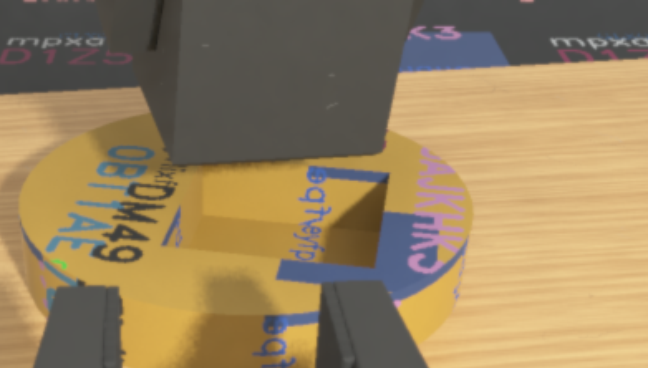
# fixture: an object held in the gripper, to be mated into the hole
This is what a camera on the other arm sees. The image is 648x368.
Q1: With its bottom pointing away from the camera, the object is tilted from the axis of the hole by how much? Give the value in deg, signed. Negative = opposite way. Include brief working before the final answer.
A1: If it were straight, the object would be seen about 67° from end-on
It's seen about 64° from end-on
Its top leans 67 - 64 = 3° nearer to the camera, so its bottom points further from the camera
Answer: 3

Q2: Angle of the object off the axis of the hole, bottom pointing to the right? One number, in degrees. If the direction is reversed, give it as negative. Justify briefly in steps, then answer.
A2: Bottom at (250,114)
20 mm back along its center line: (261,13)
If it were straight, that would be at (254,10)
The difference has a component of 7.7 px to the right
At about 5.45 px/mm, that's 7.7 / 5.45 = 1.4 mm
Its top leans asin(1.4 / 20) = 4° that way, so its bottom points to the left
Answer: -4

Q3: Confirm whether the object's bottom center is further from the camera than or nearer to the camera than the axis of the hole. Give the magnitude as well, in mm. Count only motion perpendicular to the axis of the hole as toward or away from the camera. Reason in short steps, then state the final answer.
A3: Bottom at (250,114), hole at (281,207)
Gap along the axis ≈ 19.8 mm
Pushed straight in, it lands at (246,205)
Its miss has a component of 0.8 px further from the camera
Scale that way ≈ 2.27 px/mm
Offset = 0.8 / 2.27 = 0.4 mm
Answer: 0.4 mm further

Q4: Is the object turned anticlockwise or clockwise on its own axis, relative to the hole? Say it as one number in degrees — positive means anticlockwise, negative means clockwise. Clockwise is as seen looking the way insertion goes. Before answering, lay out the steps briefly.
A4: Across its bottom, its midline runs from (156,118) to (340,109)
Matched to the hole, that would run from (157,99) to (345,128)
So it's rolled about 25° anticlockwise
Answer: 25

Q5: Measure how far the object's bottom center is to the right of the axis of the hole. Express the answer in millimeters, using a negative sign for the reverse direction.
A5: -7.1
